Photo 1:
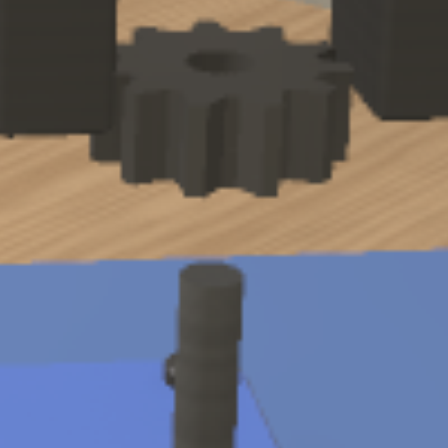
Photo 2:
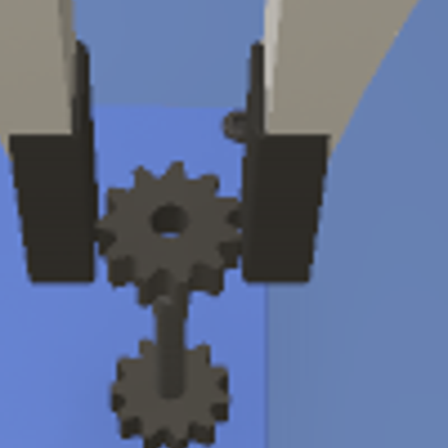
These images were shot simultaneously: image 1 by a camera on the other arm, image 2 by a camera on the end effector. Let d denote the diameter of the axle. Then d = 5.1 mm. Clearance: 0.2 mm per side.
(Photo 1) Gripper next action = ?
It's lined up and straight, so push it straight on.
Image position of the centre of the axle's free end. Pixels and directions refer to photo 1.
(211, 274)
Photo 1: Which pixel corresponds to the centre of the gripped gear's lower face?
(216, 151)
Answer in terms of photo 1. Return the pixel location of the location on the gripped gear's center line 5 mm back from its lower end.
(219, 90)
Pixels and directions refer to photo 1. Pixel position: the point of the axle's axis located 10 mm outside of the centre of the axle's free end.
(217, 156)
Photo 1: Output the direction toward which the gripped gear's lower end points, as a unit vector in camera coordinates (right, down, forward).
[0.00, 0.92, 0.39]
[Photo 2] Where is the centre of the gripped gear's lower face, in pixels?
(169, 250)
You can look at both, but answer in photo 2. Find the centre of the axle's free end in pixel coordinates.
(170, 289)
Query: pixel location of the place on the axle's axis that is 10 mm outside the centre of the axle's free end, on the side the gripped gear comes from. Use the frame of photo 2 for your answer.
(170, 251)
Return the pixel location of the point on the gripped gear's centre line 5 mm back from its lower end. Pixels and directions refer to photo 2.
(169, 230)
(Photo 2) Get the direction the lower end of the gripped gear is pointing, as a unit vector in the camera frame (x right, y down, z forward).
[0.00, 0.53, 0.85]
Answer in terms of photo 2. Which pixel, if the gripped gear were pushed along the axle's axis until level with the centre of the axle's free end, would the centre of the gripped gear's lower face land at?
(169, 289)
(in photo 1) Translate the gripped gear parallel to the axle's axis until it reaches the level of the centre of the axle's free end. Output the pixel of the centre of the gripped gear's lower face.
(211, 274)
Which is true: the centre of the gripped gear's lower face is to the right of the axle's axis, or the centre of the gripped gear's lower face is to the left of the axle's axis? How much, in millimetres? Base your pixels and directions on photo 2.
0.1 mm left
